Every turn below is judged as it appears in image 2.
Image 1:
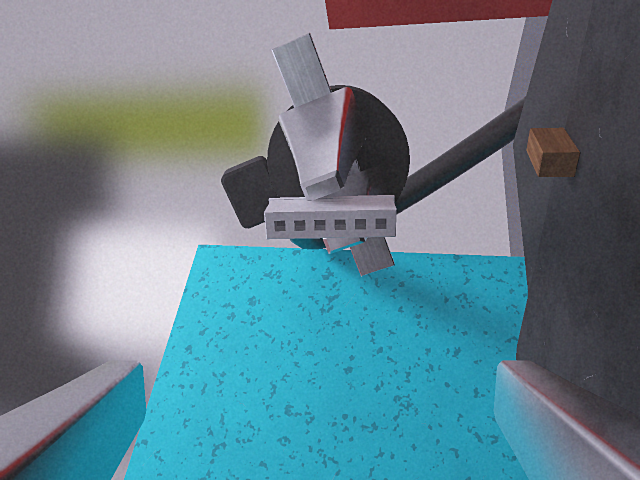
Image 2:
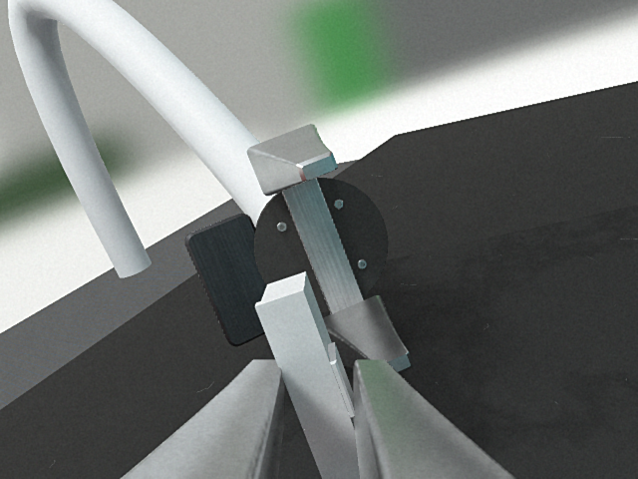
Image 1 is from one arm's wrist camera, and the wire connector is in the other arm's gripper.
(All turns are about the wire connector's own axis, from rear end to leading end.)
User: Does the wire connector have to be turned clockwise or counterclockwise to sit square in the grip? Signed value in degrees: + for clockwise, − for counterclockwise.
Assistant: 19
